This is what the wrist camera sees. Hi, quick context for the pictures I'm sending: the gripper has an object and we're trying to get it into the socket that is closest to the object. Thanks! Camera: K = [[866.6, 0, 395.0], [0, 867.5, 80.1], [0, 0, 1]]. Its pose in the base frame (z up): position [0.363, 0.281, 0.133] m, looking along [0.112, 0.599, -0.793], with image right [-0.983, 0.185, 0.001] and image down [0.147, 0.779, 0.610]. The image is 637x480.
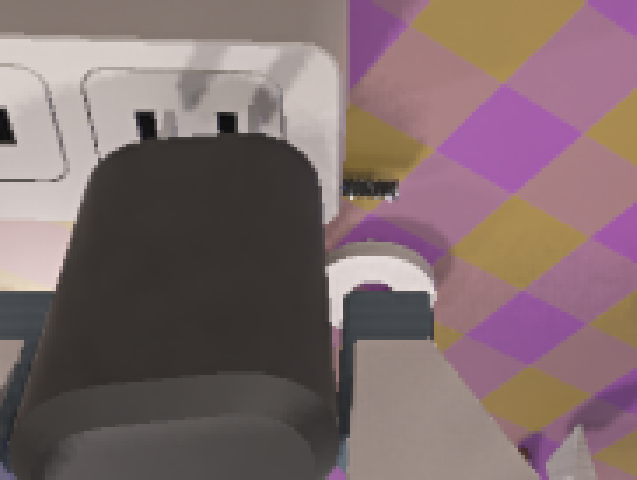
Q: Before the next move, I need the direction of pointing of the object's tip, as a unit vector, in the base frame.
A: [0.14, 0.08, -0.99]
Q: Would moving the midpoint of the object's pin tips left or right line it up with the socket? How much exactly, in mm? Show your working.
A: Tip at [214, 123], socket at [188, 131]
Gap along the axis ≈ 1.2 mm
Pushed straight in, it lands at [215, 118]
Its miss has a component of 23.3 px right
Scale that way ≈ 6.47 px/mm
Offset = 23.3 / 6.47 = 3.6 mm
Answer: Left, 3.6 mm
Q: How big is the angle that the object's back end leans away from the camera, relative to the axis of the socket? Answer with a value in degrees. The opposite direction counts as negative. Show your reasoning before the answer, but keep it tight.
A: If it were straight, the object would be seen about 42° from end-on
It's seen about 34° from end-on
Its back end leans 42 - 34 = 8° towards the camera, so its tip points away from the camera
Answer: -8
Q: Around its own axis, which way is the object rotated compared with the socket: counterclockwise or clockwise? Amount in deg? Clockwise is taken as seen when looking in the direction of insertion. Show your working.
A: Across its tip, its midline runs from [168, 126] to [260, 120]
Matched to the socket, that would run from [168, 125] to [260, 121]
So it's rolled about 2° counterclockwise
Answer: Counterclockwise, 2°
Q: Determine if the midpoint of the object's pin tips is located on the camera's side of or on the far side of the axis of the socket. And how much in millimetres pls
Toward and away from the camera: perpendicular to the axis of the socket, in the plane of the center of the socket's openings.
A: Camera's side, 4.0 mm
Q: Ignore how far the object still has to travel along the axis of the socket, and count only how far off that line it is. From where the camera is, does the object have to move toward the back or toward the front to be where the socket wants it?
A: back
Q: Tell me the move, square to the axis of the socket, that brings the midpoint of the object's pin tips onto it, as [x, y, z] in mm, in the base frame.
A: [5.1, 1.7, 0.0]
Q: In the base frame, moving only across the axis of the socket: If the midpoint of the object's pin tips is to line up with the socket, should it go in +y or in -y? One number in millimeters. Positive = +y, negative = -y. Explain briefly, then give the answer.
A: Move right ≈ -3.6 mm, along [-0.87, 0.49, 0.00]
Move away from the camera ≈ 4.0 mm, along [0.49, 0.87, 0.00]
y: -3.6 × 0.49 + 4.0 × 0.87 = 1.7 mm
Answer: 1.7
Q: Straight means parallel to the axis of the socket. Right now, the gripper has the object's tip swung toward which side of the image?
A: Left
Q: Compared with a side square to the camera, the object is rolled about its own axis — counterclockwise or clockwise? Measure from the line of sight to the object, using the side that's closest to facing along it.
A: Counterclockwise
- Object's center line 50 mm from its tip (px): [187, 385]
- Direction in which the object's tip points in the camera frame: [-0.12, -0.52, 0.85]
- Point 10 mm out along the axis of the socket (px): [175, 174]
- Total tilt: 9°
